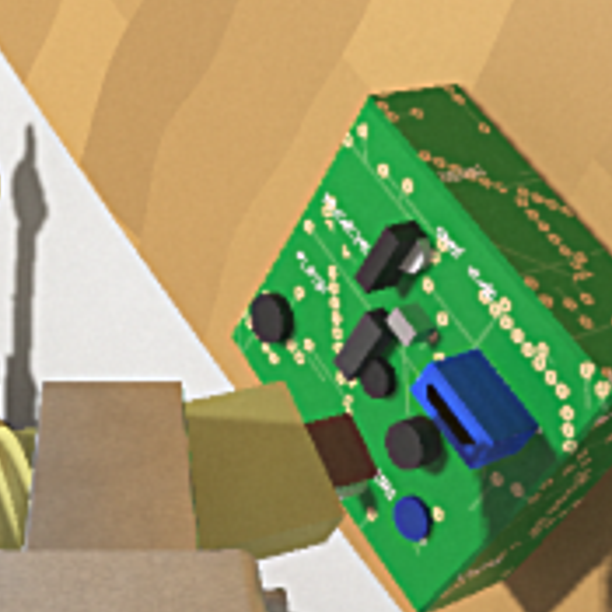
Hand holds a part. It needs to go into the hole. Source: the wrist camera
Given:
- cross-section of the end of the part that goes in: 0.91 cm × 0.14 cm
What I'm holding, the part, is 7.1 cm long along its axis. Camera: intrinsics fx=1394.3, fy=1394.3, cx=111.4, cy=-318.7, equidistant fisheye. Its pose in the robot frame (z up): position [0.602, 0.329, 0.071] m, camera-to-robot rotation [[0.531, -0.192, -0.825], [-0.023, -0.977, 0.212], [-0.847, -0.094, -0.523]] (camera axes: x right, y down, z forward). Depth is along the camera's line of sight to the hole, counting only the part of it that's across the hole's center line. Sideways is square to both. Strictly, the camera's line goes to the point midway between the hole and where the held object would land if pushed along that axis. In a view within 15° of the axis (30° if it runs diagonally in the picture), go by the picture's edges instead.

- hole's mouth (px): (448, 416)
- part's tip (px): (363, 446)
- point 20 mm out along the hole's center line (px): (319, 458)
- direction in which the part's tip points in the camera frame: [0.94, 0.00, 0.35]
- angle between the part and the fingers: 70°
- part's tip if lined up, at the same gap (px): (373, 441)
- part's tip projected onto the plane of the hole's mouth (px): (438, 421)
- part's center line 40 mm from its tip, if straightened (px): (56, 529)
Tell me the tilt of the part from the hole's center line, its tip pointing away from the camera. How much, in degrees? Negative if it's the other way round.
-12
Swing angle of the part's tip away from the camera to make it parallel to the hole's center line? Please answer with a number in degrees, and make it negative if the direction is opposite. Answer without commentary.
12
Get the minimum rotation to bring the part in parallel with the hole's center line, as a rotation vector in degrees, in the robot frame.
[-3, 12, 0]
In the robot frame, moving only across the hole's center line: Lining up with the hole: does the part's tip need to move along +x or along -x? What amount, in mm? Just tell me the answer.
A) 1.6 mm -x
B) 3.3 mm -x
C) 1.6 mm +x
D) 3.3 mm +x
C
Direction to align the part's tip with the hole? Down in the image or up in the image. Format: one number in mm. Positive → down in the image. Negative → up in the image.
-0.2
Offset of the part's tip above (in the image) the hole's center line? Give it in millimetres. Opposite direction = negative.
-0.2
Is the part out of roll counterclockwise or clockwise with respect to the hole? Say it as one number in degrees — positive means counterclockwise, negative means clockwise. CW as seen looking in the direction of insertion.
-4
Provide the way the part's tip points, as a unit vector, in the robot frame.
[0.21, 0.05, -0.98]
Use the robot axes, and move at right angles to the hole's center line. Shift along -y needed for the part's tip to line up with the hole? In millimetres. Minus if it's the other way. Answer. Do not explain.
-1.0
